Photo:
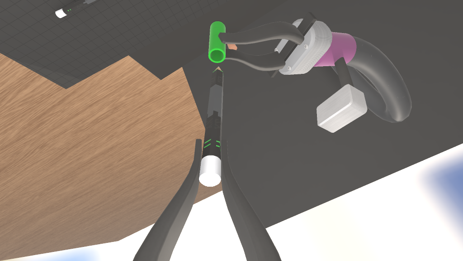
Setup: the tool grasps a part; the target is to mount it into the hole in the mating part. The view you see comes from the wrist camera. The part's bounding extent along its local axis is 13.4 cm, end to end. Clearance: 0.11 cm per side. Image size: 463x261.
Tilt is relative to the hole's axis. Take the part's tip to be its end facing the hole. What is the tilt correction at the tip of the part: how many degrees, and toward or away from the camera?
16° toward the camera
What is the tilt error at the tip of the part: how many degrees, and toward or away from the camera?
16° away from the camera
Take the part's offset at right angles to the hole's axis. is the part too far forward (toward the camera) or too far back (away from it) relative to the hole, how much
too far back, 3.8 mm
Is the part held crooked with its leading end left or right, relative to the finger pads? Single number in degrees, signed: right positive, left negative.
2
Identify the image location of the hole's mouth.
(216, 55)
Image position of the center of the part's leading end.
(218, 67)
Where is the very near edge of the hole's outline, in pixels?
(217, 50)
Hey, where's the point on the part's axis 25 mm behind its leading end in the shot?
(217, 79)
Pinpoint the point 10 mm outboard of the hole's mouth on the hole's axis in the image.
(216, 62)
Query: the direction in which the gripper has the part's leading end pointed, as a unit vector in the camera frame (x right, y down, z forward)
[-0.01, -0.63, 0.78]
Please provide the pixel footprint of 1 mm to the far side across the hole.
0.9
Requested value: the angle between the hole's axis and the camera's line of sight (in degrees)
37
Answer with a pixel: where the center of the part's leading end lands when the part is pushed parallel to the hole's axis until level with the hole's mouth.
(218, 59)
